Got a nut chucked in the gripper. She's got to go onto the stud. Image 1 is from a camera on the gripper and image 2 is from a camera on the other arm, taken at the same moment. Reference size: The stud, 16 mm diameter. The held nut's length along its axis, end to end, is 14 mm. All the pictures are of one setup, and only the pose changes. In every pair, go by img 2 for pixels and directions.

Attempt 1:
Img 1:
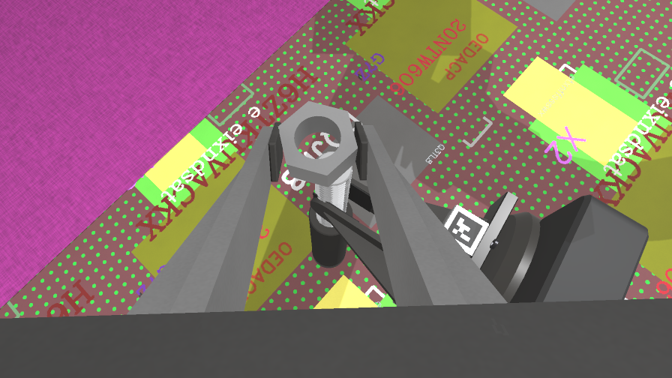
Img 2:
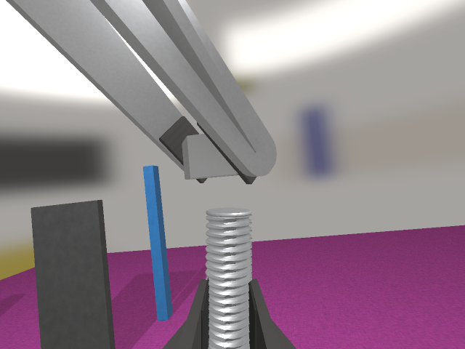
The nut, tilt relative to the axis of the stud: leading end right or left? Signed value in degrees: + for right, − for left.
5
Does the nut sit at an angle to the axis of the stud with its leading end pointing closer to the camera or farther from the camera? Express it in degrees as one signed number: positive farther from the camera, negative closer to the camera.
1
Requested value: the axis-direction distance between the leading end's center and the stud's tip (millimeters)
11.4 mm

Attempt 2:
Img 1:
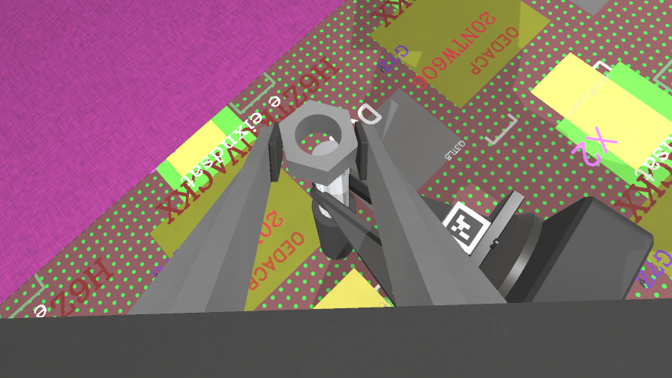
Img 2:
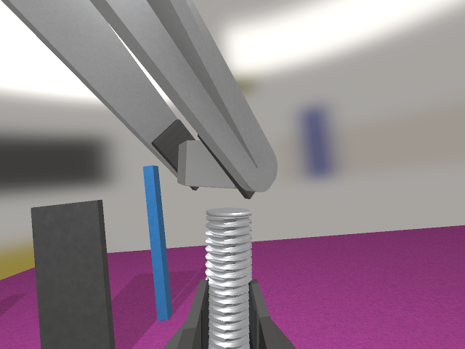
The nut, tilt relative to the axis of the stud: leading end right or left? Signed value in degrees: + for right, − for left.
-2
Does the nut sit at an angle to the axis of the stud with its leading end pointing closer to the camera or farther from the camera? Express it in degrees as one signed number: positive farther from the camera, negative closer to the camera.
2
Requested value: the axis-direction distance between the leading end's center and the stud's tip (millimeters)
8.3 mm

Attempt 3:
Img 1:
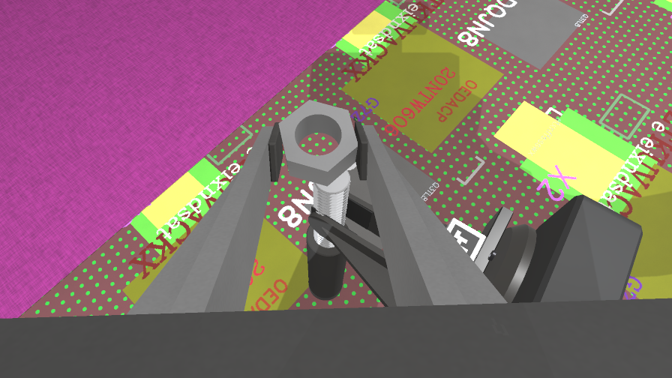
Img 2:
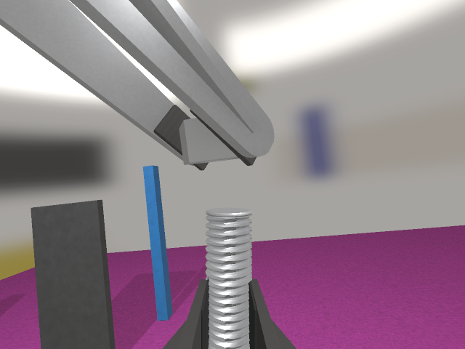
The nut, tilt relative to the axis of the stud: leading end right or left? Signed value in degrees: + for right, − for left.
7
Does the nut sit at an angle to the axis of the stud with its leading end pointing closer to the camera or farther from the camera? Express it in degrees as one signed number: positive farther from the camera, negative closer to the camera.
4
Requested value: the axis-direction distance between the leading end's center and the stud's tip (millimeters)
17.3 mm

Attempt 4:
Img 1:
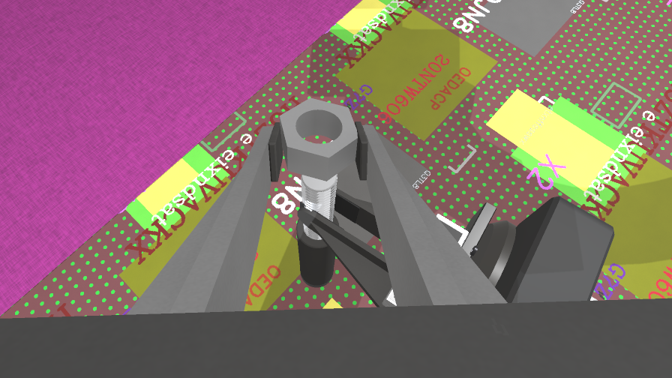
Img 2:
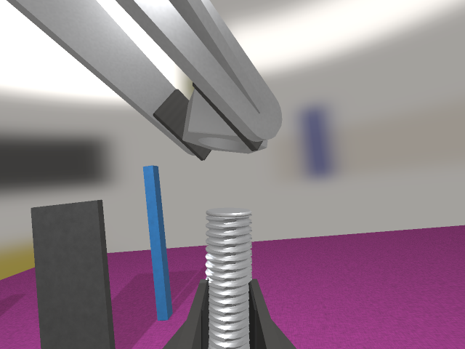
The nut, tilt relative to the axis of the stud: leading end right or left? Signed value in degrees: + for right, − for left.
-8
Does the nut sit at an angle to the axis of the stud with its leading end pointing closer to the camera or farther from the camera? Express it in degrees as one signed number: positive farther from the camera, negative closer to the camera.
-3
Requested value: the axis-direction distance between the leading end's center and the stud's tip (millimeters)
22.2 mm
